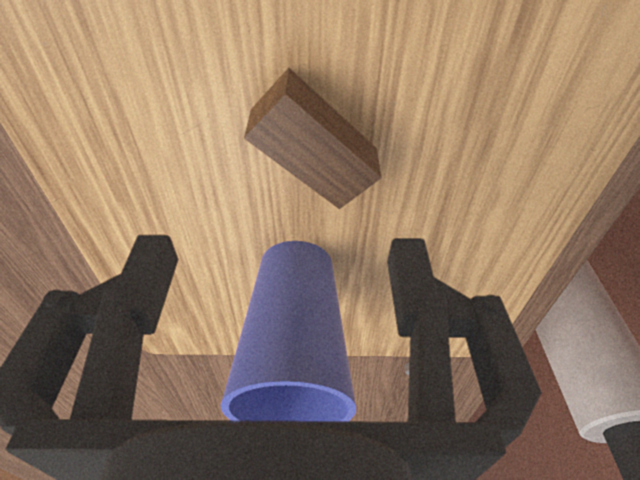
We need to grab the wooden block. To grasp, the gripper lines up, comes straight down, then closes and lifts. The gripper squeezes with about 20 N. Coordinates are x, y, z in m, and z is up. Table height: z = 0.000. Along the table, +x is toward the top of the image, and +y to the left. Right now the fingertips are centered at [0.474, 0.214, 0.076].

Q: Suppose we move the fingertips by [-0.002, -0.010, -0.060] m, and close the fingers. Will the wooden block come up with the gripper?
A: Yes.
